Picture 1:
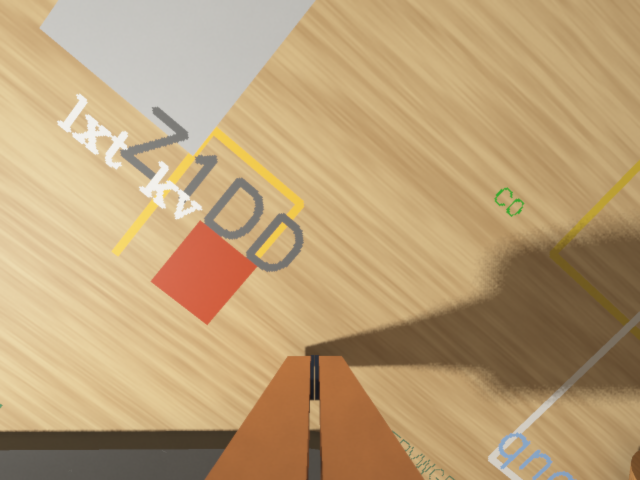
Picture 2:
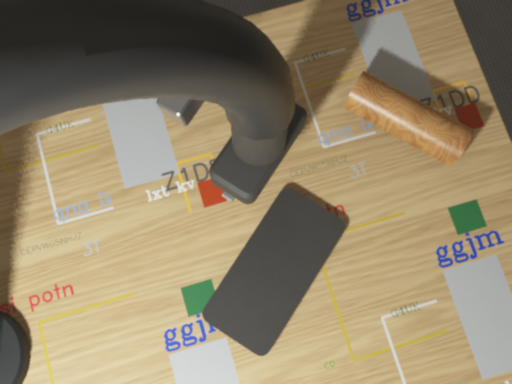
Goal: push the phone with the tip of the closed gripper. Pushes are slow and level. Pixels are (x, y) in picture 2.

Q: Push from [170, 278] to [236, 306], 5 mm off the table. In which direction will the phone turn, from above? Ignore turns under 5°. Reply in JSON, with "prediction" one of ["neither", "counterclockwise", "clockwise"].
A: {"prediction": "counterclockwise"}
